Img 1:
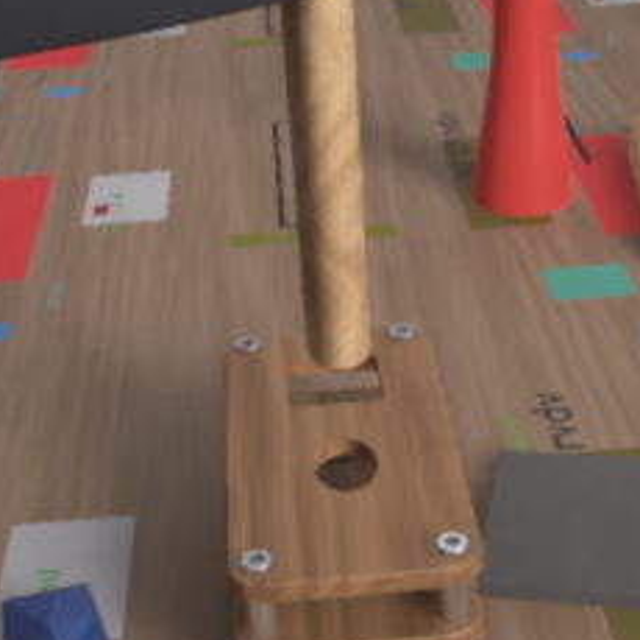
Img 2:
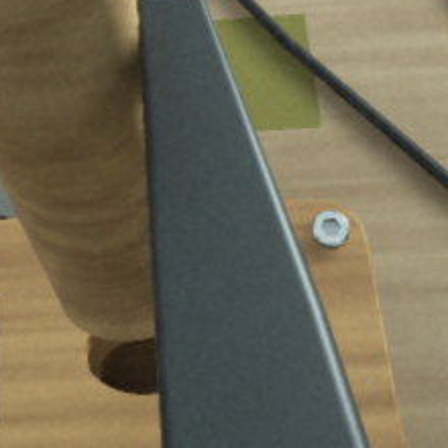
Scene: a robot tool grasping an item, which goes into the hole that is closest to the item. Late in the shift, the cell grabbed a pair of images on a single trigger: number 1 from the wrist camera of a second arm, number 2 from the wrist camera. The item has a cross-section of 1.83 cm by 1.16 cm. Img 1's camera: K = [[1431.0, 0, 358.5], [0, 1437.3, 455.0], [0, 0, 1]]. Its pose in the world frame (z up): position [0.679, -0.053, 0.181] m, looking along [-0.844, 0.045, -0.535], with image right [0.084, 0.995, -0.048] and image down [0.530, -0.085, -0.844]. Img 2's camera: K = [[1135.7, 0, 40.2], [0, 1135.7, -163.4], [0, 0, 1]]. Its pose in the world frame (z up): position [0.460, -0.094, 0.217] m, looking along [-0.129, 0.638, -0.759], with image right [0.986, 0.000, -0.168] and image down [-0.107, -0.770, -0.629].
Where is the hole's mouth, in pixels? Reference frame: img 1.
x=345, y=464

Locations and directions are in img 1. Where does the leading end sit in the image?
x=338, y=347

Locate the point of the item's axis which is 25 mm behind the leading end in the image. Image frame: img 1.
x=330, y=220

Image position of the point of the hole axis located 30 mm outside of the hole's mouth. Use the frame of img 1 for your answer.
x=336, y=325

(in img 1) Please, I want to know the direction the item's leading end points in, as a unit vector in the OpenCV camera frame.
[0.05, 0.84, 0.53]

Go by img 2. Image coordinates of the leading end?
x=127, y=297

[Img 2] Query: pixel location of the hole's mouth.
x=145, y=350

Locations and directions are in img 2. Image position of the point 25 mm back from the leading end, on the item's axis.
x=105, y=231

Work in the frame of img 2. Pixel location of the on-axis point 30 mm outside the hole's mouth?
x=124, y=287

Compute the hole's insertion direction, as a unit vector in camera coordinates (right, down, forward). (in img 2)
[0.17, 0.63, 0.76]

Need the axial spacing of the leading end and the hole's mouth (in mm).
25.4

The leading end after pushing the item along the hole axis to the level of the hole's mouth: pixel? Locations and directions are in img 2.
x=145, y=350

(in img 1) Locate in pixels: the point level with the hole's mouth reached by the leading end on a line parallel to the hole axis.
x=345, y=464

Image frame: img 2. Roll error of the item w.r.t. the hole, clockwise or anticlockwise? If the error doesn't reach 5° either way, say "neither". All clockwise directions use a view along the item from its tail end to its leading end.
neither
